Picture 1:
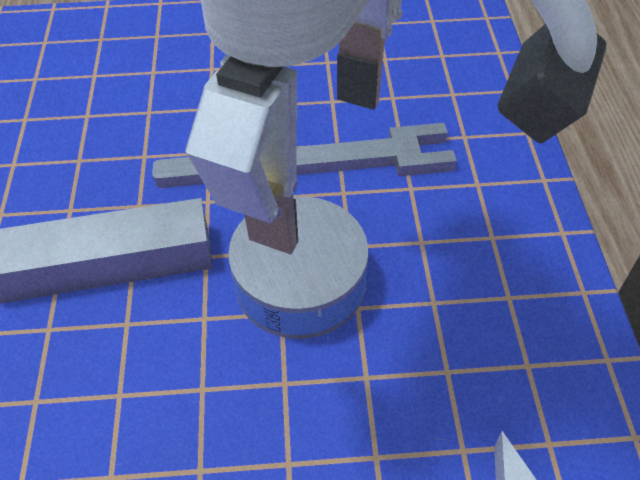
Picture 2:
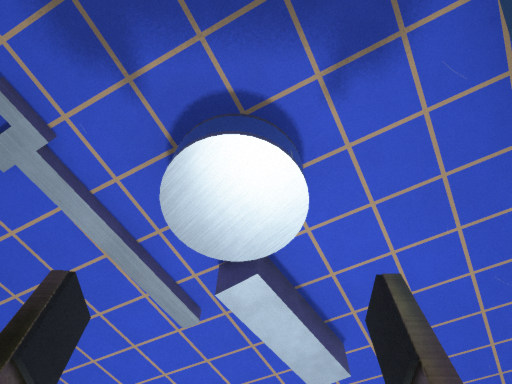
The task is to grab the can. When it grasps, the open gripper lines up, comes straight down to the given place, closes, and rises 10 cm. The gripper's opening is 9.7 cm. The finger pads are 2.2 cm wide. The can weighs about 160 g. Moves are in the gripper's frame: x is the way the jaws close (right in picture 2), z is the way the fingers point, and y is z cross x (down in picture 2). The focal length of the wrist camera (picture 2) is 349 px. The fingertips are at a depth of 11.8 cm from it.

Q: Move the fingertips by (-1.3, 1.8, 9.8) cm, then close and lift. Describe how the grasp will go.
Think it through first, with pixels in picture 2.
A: Open fingertips: (139, 193) and (298, 195)
Their height above the table: 2.1 cm
Way in: a finger hits the can at (303, 191).
Answer: A finger hits the can on the way in.
